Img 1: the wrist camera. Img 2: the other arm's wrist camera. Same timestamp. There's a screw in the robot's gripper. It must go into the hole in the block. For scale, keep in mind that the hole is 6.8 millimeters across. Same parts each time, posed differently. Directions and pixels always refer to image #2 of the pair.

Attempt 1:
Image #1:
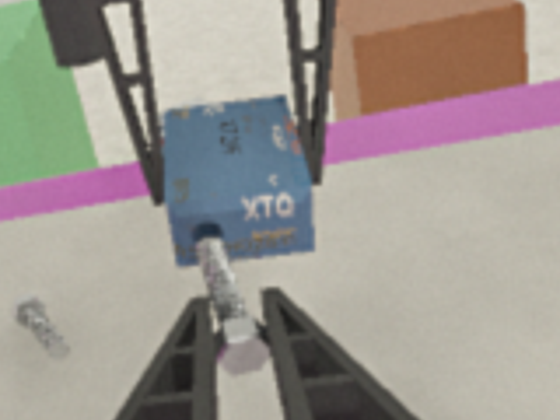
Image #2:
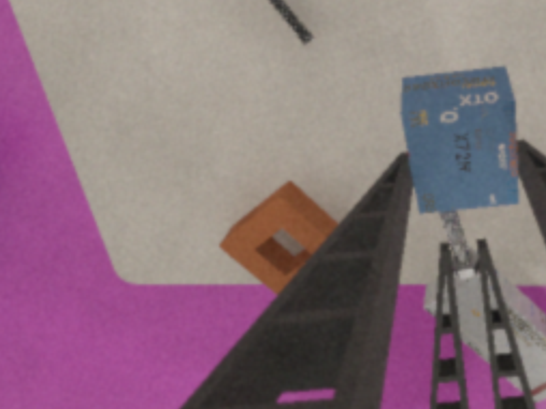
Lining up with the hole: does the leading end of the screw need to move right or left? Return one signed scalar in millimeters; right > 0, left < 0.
-0.1
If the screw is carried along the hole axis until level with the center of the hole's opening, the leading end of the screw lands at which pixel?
[444, 198]

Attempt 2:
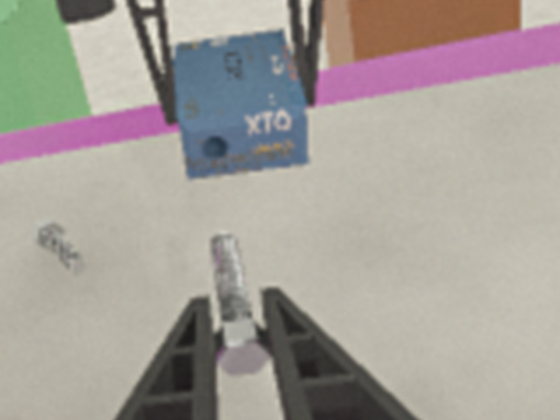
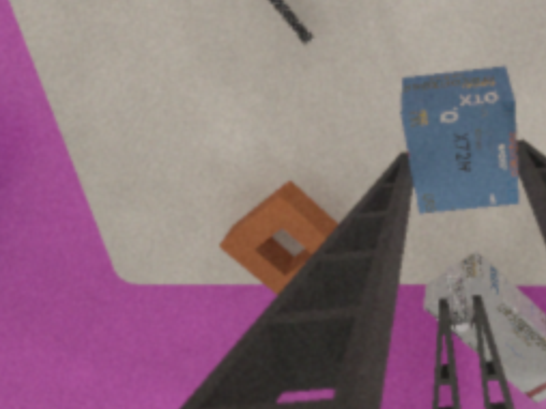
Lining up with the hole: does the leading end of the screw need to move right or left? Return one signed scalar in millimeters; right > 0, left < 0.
+0.8
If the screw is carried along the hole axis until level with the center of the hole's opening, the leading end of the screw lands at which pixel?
[442, 201]

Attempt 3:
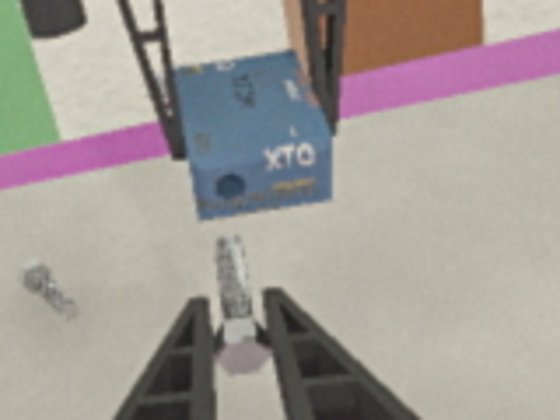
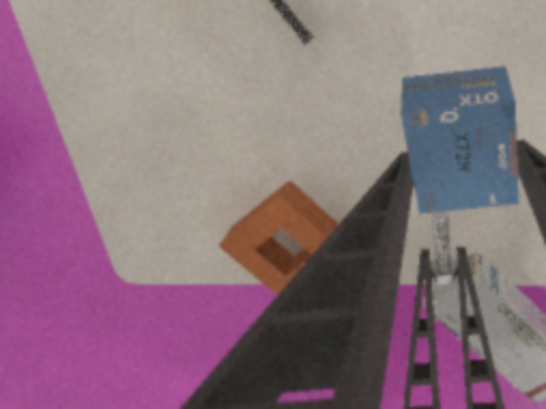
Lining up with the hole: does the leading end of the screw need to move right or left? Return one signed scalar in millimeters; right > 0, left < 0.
+2.2
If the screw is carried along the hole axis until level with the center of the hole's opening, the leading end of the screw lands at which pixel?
[435, 187]

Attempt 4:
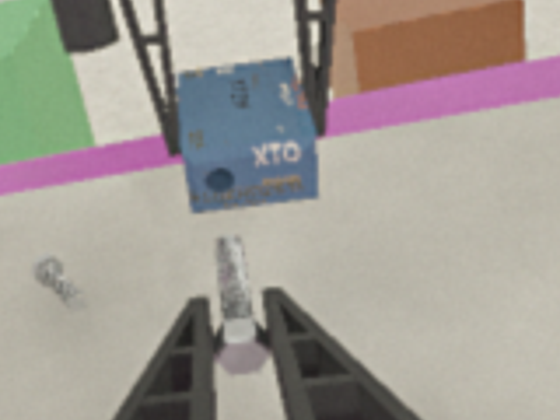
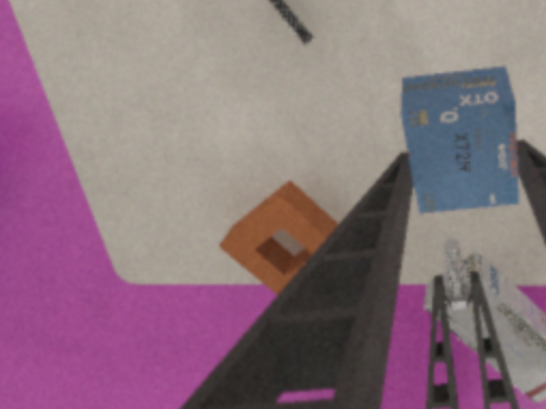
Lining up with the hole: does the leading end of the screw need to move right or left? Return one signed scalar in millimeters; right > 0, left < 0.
0.0
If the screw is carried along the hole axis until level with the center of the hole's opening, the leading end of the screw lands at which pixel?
[444, 198]
